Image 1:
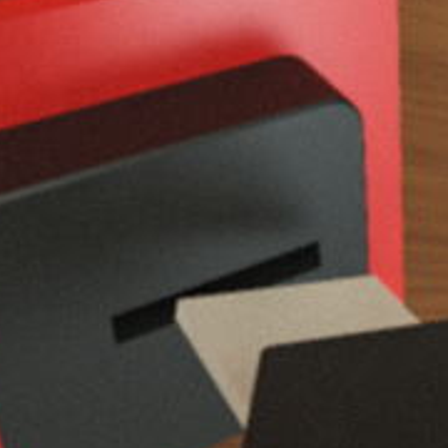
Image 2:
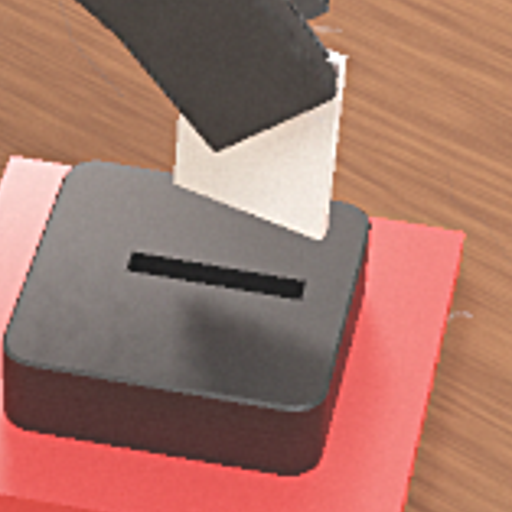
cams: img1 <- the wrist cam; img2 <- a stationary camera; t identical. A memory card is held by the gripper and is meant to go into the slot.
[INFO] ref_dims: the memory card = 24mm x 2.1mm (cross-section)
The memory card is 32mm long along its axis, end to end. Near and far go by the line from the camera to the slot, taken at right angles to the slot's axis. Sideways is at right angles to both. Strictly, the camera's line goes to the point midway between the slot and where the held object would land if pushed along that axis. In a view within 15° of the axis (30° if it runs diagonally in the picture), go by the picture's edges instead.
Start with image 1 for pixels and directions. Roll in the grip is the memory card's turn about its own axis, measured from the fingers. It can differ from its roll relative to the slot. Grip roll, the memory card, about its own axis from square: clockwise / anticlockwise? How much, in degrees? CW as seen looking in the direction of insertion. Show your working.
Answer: Across its leading end, its midline runs from [176, 308] to [371, 282]
Square in the fingers, that would run from [183, 357] to [369, 236]
So it's rolled about 31° clockwise
So: 31° clockwise

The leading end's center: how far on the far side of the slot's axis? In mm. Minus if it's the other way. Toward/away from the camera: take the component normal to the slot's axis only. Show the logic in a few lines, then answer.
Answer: Image 1: leading end at [280, 294], slot at [221, 290]
Image 2: leading end at [249, 209], slot at [216, 275]
Let g be the gap along the axis, d the offset away from image 1's camera, and s the offset to the right in image 1
s ≈ 5.1 mm
In image 1 it looks 4.0 mm out along the axis: 0.67 g + 0.74 d - 0.02 s = 4.0
In image 2 it looks 10.0 mm out along the axis: 0.73 g - 0.67 d + 0.13 s = 10.0
Solving: g = 9.8 mm, d = -3.3 mm
So: -3.3

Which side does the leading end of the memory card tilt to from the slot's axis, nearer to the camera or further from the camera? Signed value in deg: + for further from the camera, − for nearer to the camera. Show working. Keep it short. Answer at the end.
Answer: If it were straight, the memory card would be seen about 45° from end-on
It's seen about 42° from end-on
Its tail end leans 45 - 42 = 3° nearer to the camera, so its leading end points further from the camera
So: 3

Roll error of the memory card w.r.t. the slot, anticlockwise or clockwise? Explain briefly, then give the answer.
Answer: Across its leading end, its midline runs from [176, 308] to [371, 282]
Matched to the slot, that would run from [176, 336] to [373, 256]
So it's rolled about 16° clockwise
So: clockwise
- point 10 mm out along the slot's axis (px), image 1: [254, 342]
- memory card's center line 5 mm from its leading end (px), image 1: [300, 319]
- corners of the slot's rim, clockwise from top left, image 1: [110, 316], [319, 239], [321, 267], [115, 346]
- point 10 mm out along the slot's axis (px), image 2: [218, 225]
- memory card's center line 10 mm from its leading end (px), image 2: [254, 155]
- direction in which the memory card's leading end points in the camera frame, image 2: [-0.10, 0.75, 0.66]
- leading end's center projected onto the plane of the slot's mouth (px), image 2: [246, 257]
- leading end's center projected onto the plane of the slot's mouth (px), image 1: [246, 247]
